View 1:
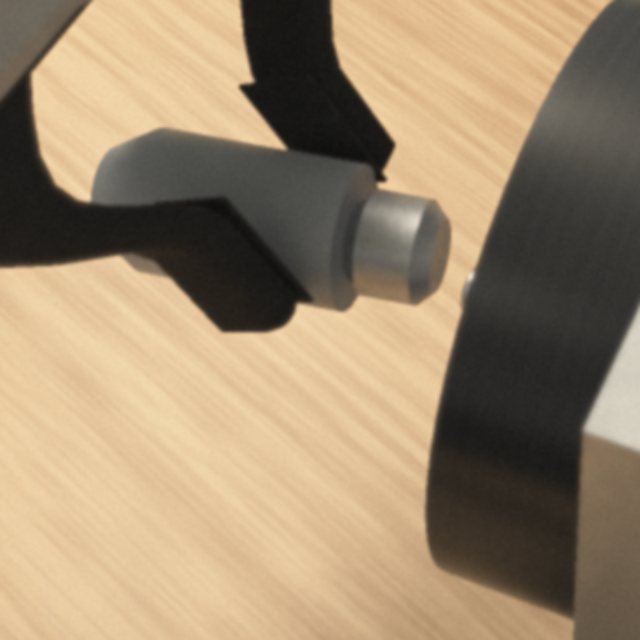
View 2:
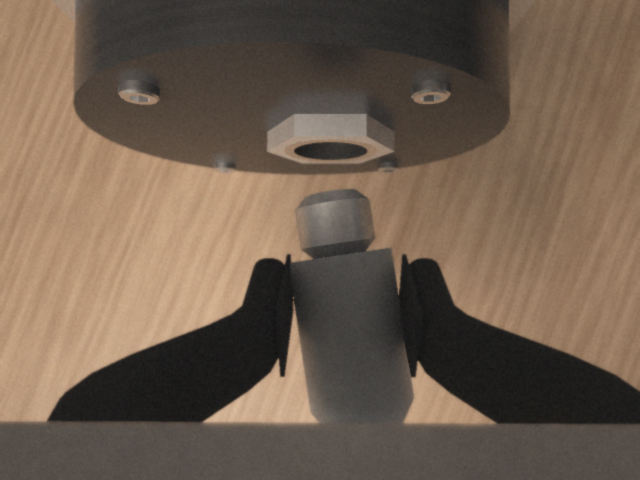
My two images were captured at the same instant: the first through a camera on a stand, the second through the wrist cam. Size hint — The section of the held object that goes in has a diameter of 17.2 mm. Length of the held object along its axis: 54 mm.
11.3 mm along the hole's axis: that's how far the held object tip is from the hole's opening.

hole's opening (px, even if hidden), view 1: (507,301)
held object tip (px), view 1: (440,256)
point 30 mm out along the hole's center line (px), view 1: (338,242)
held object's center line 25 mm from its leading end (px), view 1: (288,226)
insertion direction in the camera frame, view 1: [0.93, 0.33, -0.15]
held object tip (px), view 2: (330,194)
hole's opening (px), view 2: (330,151)
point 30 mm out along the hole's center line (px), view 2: (330,275)
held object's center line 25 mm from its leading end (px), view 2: (346,303)
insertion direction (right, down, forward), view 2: [0.00, -1.00, 0.03]
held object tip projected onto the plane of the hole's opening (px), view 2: (330,145)
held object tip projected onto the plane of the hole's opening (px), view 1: (506,278)
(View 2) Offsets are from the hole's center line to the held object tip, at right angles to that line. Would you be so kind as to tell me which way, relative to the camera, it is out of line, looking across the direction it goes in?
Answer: Toward the camera
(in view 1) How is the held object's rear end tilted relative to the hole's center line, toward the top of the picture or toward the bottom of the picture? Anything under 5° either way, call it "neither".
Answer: down
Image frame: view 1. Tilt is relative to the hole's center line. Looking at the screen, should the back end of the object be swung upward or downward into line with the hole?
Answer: upward
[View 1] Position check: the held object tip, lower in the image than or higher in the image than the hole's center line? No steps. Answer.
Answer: higher
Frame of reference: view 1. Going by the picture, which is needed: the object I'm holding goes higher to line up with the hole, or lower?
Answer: lower
